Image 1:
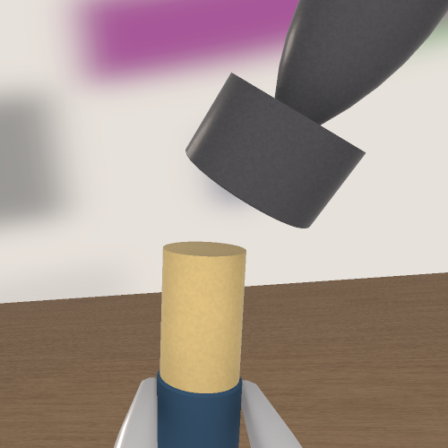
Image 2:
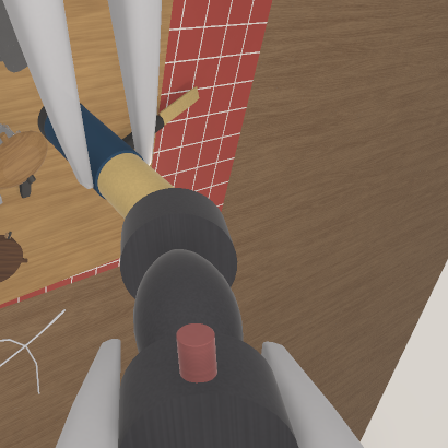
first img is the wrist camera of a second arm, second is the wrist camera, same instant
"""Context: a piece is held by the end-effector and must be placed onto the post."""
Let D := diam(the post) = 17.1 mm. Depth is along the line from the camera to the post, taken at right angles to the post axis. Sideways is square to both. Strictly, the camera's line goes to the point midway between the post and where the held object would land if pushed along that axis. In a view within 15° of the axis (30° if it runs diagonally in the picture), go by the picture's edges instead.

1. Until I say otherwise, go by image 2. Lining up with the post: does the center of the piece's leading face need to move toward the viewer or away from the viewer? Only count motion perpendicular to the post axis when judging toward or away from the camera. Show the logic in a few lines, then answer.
Image 2: leading end at [173, 236], post at [168, 222]
Image 1: leading end at [246, 186], post at [204, 248]
Let g be the gap along the axis, d the offset away from image 2's camera, and s the offset downward in image 2
s ≈ 1.7 mm
In image 2 it looks 3.4 mm out along the axis: 0.75 g + 0.67 d = 3.4
In image 1 it looks 11.8 mm out along the axis: 0.98 g + 0.14 d + 0.11 s = 11.8
Solving: g = 13.2 mm, d = -9.7 mm
Final answer: Away

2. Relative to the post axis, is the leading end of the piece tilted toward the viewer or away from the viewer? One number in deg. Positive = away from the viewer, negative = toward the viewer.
28
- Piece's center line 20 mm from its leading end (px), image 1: [312, 89]
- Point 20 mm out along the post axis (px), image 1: [208, 150]
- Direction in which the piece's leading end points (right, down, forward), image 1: [-0.47, 0.79, 0.38]
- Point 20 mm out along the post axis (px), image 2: [210, 262]
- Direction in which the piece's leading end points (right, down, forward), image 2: [0.05, -0.37, 0.93]
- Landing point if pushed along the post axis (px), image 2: [147, 210]
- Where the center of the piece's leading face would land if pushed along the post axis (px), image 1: [242, 255]

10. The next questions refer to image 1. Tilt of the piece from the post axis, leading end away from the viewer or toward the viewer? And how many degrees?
10° away

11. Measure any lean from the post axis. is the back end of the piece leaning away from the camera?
no
